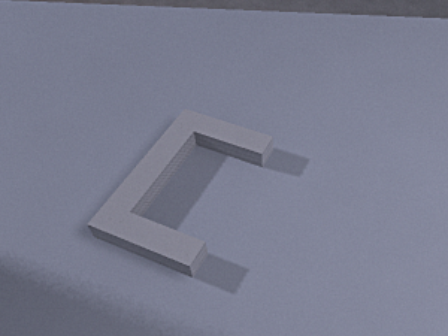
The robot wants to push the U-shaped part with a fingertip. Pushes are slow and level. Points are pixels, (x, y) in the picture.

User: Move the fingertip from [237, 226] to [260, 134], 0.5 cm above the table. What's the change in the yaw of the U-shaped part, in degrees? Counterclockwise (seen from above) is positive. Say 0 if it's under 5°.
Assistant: 23
